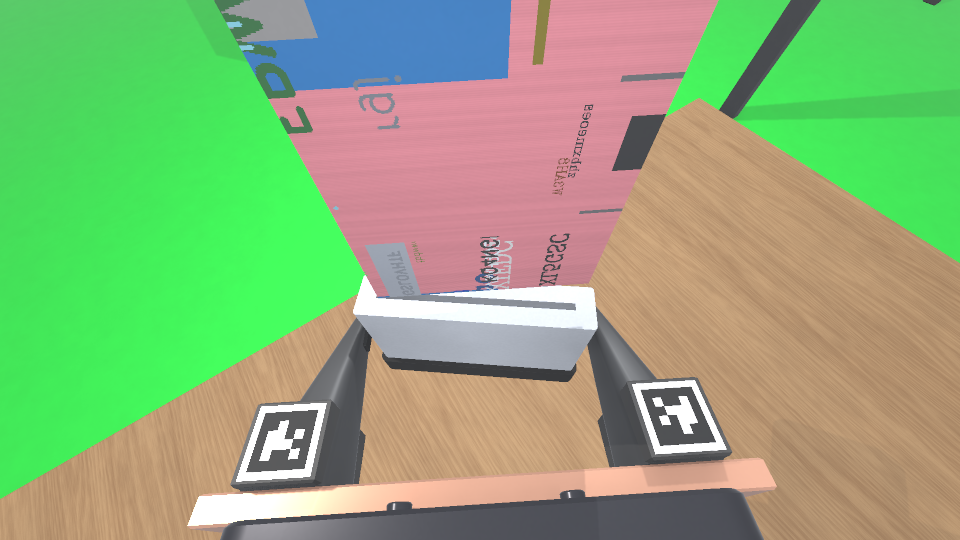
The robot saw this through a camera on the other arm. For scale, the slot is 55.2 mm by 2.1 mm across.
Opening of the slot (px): (474, 300)
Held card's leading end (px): (483, 289)
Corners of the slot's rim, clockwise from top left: (378, 291), (574, 303), (574, 310), (376, 298)
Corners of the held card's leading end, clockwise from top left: (384, 294), (582, 281), (583, 284), (383, 298)
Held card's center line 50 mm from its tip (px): (479, 107)
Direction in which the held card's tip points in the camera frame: [0.02, 0.55, 0.84]
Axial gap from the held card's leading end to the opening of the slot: 7.4 mm
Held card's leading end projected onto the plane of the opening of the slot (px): (484, 302)
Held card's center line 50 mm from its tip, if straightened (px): (475, 110)
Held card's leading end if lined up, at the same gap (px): (472, 287)
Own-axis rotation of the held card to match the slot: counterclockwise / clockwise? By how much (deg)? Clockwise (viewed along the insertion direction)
Clockwise, 9°
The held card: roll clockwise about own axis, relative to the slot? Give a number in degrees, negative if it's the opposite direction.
-9
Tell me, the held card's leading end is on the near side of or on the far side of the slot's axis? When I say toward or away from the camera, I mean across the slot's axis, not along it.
Near side
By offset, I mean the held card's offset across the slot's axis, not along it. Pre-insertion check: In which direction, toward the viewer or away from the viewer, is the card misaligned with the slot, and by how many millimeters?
Toward the viewer, 0.9 mm
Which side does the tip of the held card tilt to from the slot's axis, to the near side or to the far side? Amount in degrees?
Near side, 1°
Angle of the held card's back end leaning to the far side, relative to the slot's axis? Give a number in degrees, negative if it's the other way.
+1
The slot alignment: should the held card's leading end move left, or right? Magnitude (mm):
Left, 2.8 mm
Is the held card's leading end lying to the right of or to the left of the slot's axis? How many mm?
Right, 2.8 mm
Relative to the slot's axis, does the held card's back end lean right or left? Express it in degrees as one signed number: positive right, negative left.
+1
